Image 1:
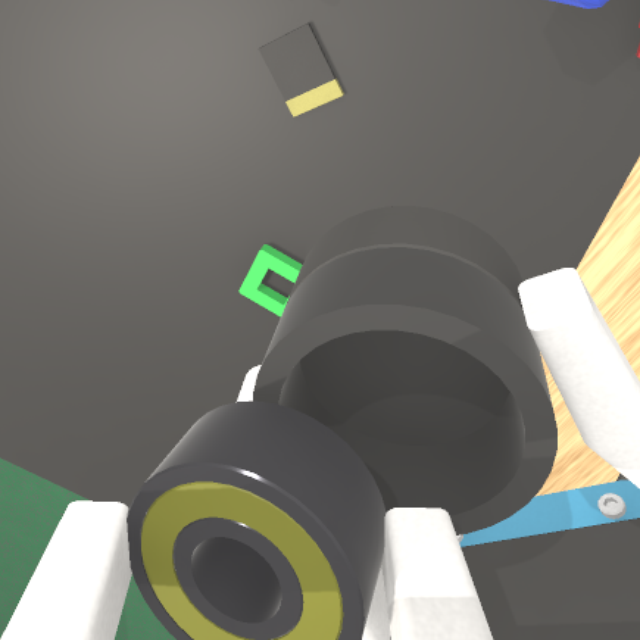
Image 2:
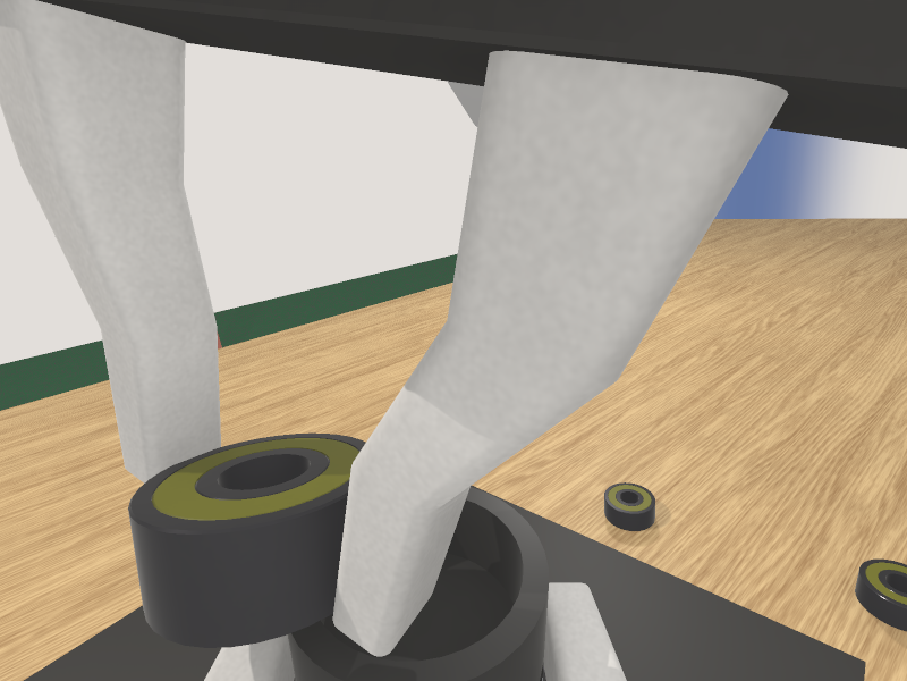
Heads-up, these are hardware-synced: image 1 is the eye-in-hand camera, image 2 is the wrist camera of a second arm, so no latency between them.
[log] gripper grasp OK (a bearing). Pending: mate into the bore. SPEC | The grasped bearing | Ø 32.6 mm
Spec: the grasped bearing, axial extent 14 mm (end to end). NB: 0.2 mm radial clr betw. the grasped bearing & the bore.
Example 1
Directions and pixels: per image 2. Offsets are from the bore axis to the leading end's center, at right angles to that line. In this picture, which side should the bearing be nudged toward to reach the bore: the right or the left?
It should be nudged toward the right.
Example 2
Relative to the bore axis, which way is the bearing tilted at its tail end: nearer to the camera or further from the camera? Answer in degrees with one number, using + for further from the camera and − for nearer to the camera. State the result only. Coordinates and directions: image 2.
11.6
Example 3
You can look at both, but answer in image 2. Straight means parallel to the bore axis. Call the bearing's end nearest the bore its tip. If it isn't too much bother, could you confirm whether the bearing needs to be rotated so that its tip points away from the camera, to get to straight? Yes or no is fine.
Yes
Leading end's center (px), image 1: [275, 502]
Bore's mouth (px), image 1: [396, 431]
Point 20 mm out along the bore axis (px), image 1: [383, 569]
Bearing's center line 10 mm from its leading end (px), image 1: [248, 555]
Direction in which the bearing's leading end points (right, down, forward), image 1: [0.35, -0.24, 0.91]
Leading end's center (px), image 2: [275, 561]
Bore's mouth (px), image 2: [417, 559]
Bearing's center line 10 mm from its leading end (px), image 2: [268, 496]
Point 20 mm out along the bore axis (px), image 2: [412, 449]
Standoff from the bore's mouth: 4.0 mm
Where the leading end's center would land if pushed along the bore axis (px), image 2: [278, 581]
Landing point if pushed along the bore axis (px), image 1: [282, 480]
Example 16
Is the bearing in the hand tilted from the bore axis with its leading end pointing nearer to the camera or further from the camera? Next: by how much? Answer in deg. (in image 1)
Further, 8.2 degrees
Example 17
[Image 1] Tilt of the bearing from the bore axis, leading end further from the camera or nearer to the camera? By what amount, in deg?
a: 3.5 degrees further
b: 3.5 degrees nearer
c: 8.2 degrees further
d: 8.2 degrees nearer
c
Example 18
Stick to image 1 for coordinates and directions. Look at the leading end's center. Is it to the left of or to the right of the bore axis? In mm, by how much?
Left, 14.4 mm
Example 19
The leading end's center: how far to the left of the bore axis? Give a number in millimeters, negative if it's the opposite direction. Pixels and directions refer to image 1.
14.4
